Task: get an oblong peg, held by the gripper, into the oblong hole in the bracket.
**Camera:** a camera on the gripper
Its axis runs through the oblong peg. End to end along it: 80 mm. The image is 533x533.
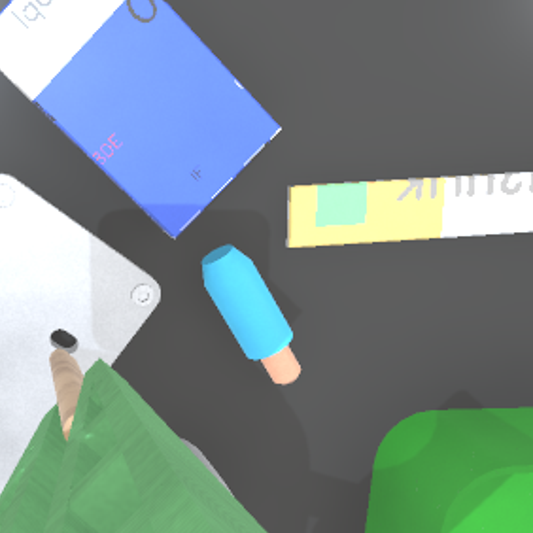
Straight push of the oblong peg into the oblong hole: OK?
No. Tilt the oblong peg's rear end 12° away from the viewer, pivoting on its tip. Roll it 6° anticlockwise, as seen from its rear end. Move the oblong peg 1 mm to the right and 2 mm toward the viewer. Then slide it straight in.
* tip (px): (63, 362)
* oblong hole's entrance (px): (64, 341)
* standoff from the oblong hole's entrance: 12 mm
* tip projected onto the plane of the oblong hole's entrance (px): (60, 348)
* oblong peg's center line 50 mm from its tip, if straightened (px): (80, 447)
